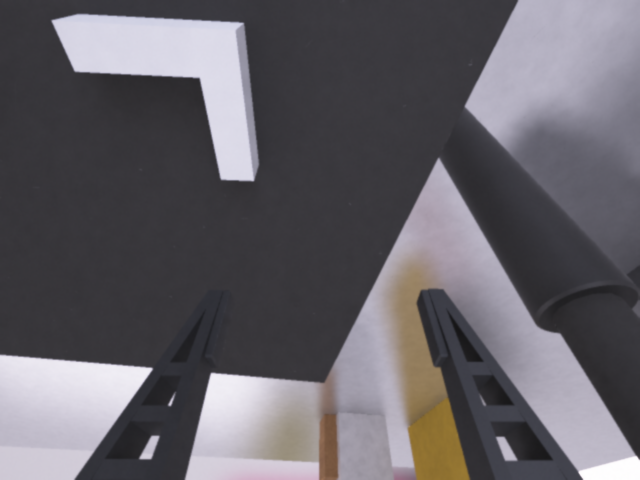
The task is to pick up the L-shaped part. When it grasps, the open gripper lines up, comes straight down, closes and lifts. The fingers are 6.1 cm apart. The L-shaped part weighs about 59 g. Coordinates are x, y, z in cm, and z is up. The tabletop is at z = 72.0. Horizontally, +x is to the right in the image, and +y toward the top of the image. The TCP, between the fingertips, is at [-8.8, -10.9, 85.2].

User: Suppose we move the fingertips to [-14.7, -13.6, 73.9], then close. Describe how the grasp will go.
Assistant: It slips out as the fingers close.
